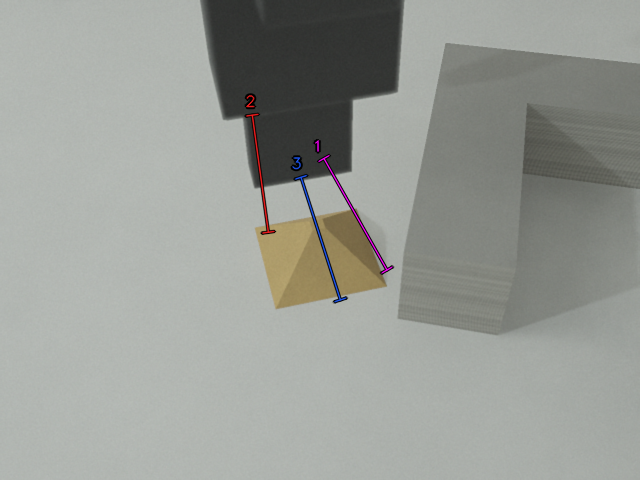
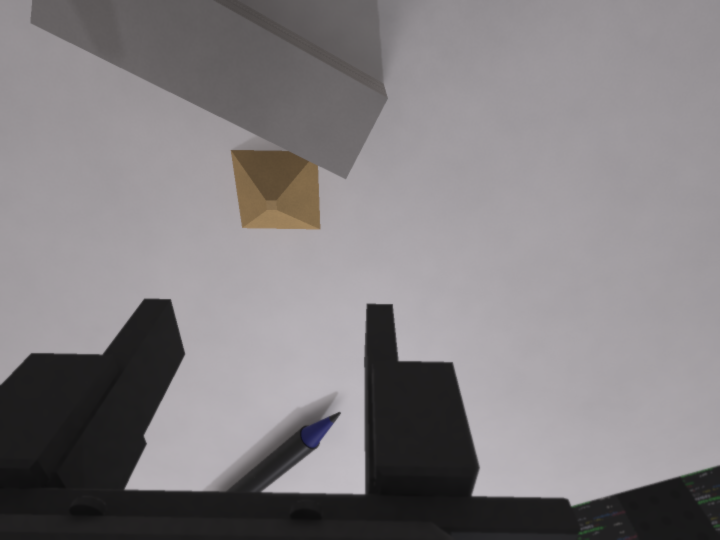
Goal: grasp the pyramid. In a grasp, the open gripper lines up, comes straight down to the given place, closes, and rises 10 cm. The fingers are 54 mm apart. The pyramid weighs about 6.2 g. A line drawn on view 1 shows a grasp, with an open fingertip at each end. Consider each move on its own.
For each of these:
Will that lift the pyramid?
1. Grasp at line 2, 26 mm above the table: No
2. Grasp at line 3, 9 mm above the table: No
